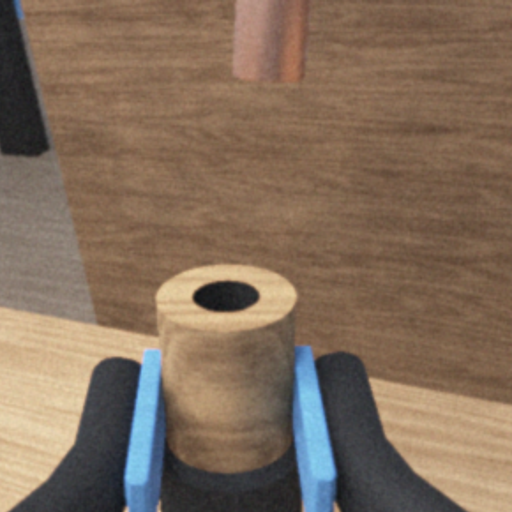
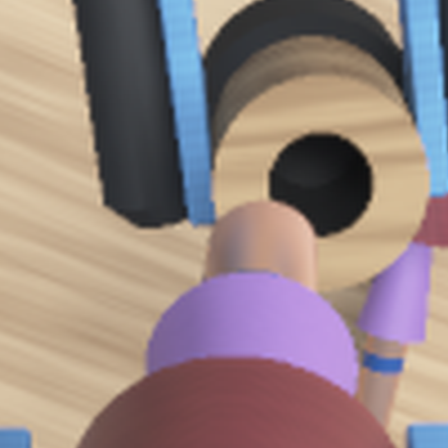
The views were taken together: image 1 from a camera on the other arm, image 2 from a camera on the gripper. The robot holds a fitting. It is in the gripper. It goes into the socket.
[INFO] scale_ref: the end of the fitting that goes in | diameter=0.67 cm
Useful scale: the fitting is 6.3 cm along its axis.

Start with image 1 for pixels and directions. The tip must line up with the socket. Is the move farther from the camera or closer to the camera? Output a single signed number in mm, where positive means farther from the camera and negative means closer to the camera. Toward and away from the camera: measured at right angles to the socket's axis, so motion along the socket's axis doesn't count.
+1.3

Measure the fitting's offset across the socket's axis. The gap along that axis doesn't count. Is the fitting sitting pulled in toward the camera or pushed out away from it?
Pulled in toward the camera, 1.3 mm.

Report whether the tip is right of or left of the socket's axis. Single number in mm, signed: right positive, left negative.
+4.5

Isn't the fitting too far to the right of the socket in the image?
Yes

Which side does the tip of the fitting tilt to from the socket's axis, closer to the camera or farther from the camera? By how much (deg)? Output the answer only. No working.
7.8 deg closer

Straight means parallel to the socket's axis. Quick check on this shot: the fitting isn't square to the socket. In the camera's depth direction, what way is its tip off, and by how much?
Toward the camera, 7.8°
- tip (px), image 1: [268, 77]
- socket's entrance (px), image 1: [226, 296]
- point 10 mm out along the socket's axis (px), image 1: [223, 209]
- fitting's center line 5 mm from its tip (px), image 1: [272, 18]
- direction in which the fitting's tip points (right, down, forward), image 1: [-0.04, 0.88, 0.47]
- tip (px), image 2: [262, 251]
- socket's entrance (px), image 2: [320, 184]
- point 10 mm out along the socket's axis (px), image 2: [327, 216]
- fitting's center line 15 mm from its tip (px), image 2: [252, 351]
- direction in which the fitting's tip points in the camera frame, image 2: [0.06, -0.48, 0.87]
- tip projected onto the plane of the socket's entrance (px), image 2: [255, 173]
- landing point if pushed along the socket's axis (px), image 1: [267, 301]

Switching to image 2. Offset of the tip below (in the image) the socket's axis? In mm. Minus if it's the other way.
-0.8

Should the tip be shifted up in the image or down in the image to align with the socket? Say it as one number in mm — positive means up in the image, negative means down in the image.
-0.8
